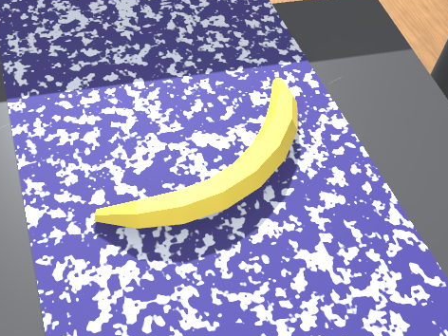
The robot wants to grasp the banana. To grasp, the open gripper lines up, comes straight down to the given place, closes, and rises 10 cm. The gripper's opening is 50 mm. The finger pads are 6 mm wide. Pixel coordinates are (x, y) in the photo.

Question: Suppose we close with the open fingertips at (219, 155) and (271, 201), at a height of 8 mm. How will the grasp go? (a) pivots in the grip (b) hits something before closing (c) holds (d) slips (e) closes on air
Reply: c
